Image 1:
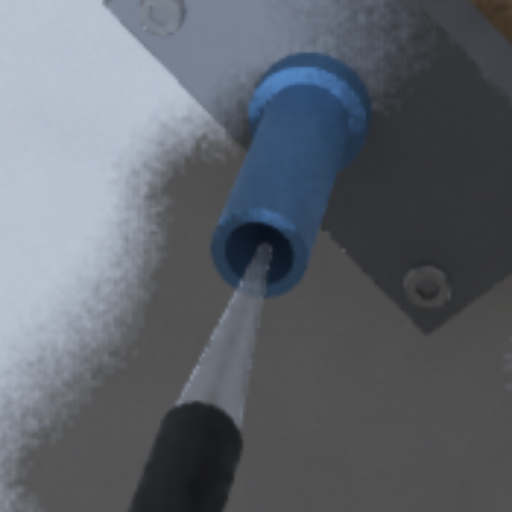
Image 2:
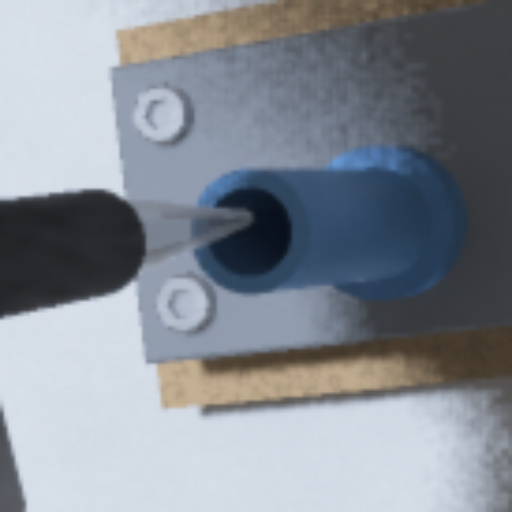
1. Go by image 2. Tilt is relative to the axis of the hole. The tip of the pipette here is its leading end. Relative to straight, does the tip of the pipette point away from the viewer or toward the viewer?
away

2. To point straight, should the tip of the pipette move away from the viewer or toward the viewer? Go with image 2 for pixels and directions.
toward

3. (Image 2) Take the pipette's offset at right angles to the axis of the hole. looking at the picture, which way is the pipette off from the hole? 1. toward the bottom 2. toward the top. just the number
2

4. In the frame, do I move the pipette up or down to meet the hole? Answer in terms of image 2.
down

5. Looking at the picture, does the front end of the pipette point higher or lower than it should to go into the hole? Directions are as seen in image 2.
higher
